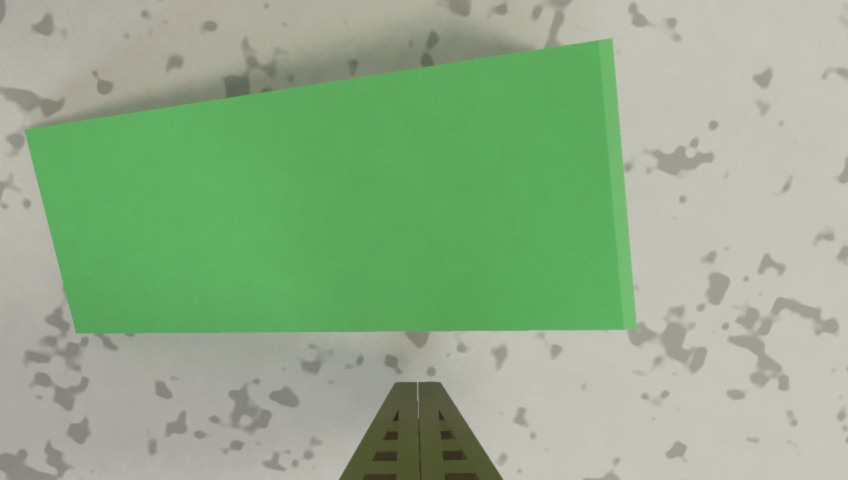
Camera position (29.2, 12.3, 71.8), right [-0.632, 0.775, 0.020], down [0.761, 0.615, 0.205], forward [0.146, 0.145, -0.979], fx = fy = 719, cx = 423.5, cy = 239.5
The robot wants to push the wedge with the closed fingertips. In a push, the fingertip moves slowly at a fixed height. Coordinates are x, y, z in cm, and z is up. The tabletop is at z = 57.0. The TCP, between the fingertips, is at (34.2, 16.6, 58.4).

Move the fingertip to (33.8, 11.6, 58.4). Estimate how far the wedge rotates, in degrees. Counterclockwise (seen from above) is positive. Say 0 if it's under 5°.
-25

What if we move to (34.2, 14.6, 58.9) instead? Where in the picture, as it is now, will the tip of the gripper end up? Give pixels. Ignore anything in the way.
(337, 371)
